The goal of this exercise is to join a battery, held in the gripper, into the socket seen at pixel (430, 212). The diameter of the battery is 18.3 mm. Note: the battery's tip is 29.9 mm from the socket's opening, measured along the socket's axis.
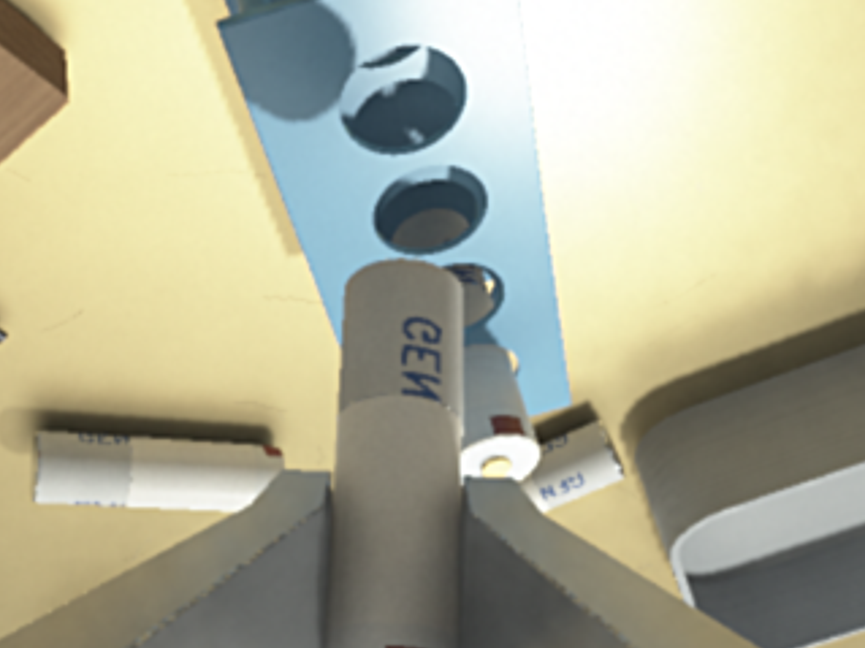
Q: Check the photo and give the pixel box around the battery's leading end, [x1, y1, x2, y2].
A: [344, 256, 462, 324]
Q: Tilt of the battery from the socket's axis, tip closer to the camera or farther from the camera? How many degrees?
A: 7° closer
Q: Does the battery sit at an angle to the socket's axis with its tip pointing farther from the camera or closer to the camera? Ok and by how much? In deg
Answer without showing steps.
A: 7° closer
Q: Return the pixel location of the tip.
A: [403, 291]
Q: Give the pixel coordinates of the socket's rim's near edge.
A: [419, 168]
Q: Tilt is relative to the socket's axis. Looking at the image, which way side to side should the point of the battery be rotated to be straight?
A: Left
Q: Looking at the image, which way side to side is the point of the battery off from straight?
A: Right
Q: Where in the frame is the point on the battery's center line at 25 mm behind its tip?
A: [398, 436]
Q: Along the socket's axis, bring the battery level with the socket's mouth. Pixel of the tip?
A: [369, 162]
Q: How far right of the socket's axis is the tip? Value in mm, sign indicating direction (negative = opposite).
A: -7.8
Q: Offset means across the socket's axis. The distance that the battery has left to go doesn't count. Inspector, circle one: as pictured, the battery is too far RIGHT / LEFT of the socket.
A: Left
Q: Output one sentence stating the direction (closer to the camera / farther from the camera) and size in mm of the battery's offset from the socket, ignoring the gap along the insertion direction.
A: The battery is 14.8 mm closer to the camera.
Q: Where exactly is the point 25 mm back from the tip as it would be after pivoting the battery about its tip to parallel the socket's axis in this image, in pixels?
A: [436, 418]
